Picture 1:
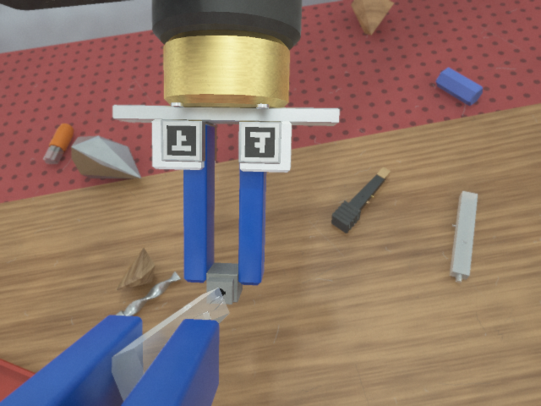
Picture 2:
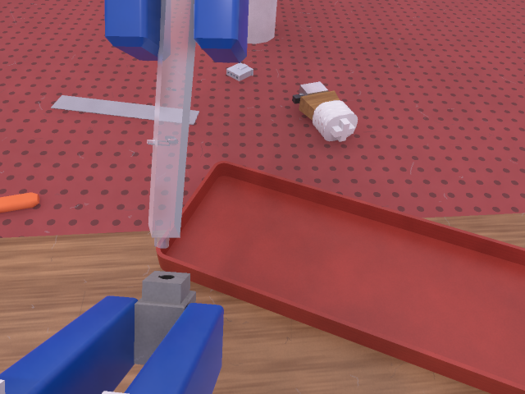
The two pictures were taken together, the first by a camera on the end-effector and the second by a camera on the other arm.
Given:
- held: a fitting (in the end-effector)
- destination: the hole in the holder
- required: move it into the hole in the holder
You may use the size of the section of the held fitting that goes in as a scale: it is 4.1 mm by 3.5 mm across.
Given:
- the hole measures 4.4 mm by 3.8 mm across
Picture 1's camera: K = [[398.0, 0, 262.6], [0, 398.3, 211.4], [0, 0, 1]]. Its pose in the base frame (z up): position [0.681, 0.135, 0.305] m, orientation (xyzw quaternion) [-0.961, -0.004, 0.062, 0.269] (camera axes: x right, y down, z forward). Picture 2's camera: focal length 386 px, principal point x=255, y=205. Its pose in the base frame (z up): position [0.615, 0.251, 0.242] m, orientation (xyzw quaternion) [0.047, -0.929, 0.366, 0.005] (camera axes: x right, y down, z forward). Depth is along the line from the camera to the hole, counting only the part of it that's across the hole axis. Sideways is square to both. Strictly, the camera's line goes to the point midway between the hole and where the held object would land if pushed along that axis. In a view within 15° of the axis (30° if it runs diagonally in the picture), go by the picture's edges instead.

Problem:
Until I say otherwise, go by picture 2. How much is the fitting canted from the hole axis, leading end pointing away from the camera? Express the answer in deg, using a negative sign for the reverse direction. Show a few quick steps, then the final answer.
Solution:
If it were straight, the fitting would be seen about 76° from end-on
It's seen about 68° from end-on
Its tail end leans 76 - 68 = 8° closer to the camera, so its leading end points farther from the camera
Answer: 8
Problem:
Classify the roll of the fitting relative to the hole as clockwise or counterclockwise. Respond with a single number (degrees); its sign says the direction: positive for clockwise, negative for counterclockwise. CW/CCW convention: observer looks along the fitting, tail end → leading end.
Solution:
-26
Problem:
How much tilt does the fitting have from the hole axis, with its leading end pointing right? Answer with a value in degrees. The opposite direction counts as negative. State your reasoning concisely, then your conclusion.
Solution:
Leading end at x=162, y=246
50 mm back along its center line: x=175, y=61
If it were straight, that would be at x=165, y=64
The difference has a component of 9.7 px right
At about 3.96 px/mm, that's 9.7 / 3.96 = 2.4 mm
Its tail end leans asin(2.4 / 50) = 3° that way, so its leading end points left
Answer: -3
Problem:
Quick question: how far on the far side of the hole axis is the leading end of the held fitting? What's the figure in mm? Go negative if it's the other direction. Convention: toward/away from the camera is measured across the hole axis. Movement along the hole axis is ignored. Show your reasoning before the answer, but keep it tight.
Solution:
Picture 2: leading end at x=162, y=246, hole at x=167, y=277
Picture 1: leading end at x=219, y=300, hole at x=219, y=292
Let g be the gap along the axis, d the offset away from picture 2's camera, and s the offset to the right in picture 2
s ≈ -1.5 mm
In picture 2 it looks 8.7 mm out along the axis: 0.95 g + 0.31 d = 8.7
In picture 1 it looks 1.4 mm across the axis (right is positive): 0.71 d - 0.71 s = 1.4
Solving: g = 9.0 mm, d = 0.5 mm
Answer: 0.5
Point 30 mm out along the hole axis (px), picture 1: x=203, y=322
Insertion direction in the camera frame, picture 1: [0.08, -0.15, 0.99]
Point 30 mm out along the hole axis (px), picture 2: x=169, y=172
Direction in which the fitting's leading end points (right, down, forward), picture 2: [-0.13, 0.96, 0.26]
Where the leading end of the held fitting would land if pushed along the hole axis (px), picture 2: x=161, y=276
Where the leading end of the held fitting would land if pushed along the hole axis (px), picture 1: x=223, y=293
